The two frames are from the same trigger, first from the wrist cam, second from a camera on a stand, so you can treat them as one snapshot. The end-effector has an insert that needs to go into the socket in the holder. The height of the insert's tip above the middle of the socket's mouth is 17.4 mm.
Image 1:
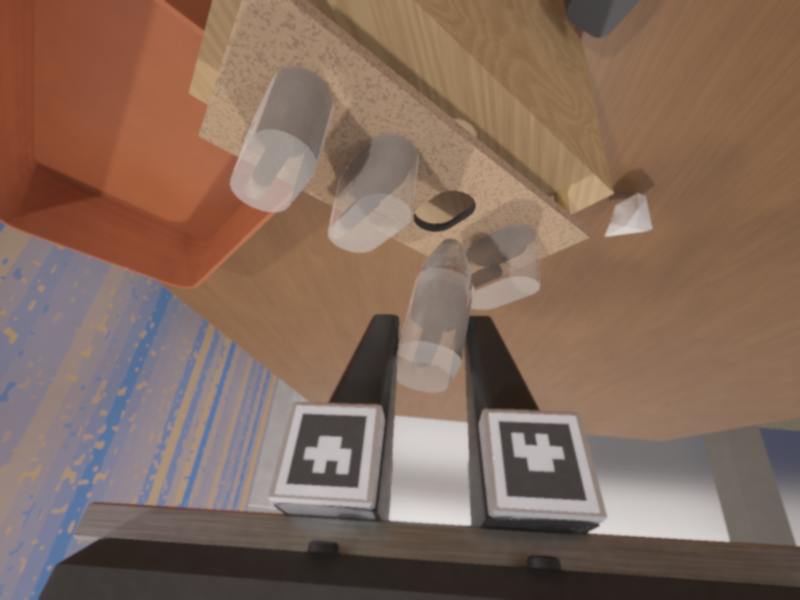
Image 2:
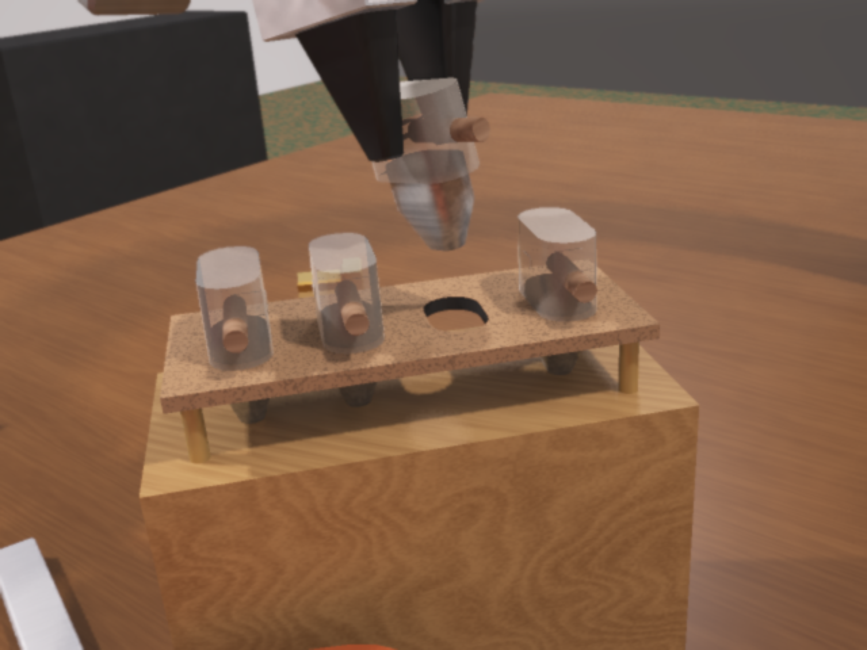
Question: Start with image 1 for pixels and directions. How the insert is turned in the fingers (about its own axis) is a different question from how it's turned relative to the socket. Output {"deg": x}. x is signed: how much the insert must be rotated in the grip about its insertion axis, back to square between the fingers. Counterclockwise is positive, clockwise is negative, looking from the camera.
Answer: {"deg": 9.1}
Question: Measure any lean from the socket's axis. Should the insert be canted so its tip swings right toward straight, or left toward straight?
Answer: Left
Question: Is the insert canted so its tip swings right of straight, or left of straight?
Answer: Right
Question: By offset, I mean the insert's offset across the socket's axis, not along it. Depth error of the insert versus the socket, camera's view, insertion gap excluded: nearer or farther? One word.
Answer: nearer
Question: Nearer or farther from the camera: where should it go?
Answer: farther
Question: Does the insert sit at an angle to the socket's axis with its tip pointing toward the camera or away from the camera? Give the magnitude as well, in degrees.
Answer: 8.5° away
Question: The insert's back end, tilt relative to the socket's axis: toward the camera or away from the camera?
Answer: toward
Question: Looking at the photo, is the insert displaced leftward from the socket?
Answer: No
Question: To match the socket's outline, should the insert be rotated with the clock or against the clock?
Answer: with
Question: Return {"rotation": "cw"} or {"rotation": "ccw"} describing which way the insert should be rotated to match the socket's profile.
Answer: {"rotation": "cw"}
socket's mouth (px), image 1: (443, 212)
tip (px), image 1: (450, 250)
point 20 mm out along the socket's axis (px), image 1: (440, 263)
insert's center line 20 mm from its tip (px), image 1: (438, 303)
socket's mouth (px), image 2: (455, 313)
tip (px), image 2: (447, 244)
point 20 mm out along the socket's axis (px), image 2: (450, 239)
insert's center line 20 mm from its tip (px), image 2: (426, 170)
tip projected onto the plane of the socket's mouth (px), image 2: (451, 307)
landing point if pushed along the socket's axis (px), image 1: (451, 206)
